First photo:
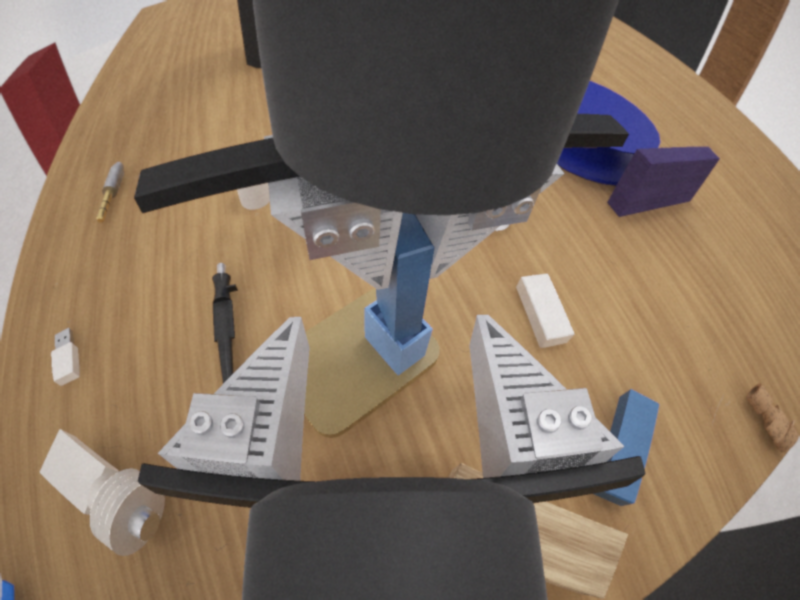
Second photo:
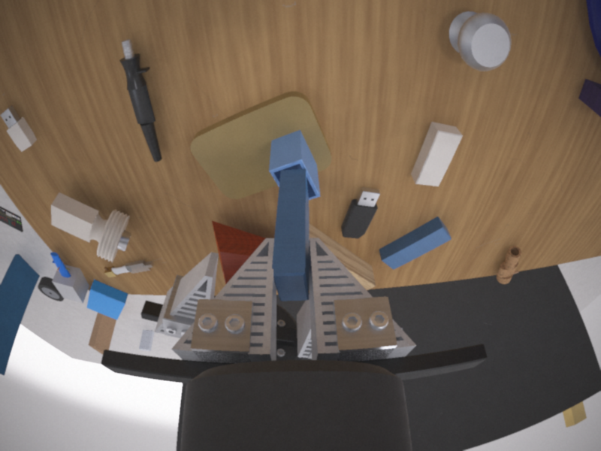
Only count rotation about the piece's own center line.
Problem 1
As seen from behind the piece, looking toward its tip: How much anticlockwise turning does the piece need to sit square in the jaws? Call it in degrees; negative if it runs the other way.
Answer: -6
